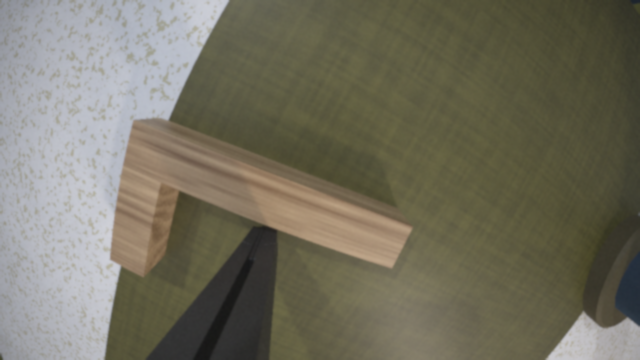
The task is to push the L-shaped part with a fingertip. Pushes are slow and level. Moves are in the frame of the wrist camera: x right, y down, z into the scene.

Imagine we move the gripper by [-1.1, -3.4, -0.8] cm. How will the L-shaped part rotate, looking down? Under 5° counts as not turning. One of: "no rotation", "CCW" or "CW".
CCW

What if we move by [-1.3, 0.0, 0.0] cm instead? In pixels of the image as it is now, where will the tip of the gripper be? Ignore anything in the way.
[238, 238]

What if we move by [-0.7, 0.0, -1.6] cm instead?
[242, 246]
